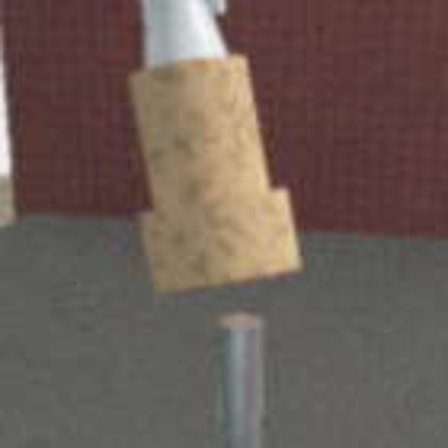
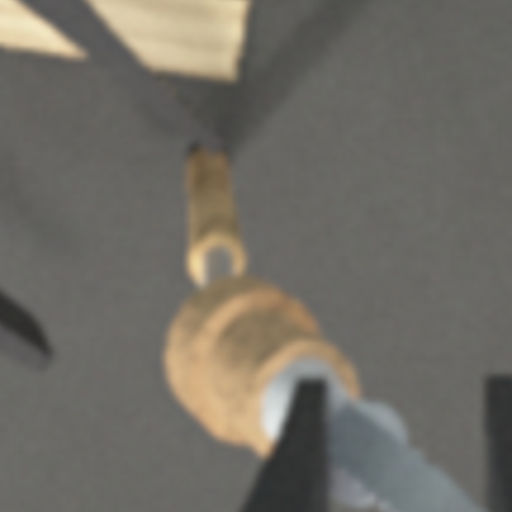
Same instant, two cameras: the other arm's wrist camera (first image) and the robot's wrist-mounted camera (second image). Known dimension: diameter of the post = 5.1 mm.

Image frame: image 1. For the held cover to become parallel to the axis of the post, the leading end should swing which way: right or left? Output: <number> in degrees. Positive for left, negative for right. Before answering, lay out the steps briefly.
Leading end at (228, 282)
20 mm back along its center line: (193, 101)
If it were straight, that would be at (226, 98)
The difference has a component of 33.6 px left
At about 9.39 px/mm, that's 33.6 / 9.39 = 3.6 mm
Its rear end leans asin(3.6 / 20) = 10° that way, so its leading end points right
So: 10
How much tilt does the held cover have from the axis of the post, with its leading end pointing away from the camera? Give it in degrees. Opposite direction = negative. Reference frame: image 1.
-14
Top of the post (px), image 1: (239, 320)
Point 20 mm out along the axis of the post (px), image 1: (238, 142)
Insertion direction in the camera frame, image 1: [-0.03, 0.93, 0.37]
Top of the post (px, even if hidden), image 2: (225, 343)
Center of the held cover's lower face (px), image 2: (231, 345)
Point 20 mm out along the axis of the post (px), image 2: (230, 398)
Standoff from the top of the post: 4.6 mm
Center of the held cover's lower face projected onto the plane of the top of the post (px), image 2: (230, 334)
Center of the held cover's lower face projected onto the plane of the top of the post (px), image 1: (228, 320)
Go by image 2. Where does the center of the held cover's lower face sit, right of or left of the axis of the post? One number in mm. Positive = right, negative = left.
0.8
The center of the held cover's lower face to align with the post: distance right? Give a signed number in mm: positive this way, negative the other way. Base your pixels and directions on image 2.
-0.8
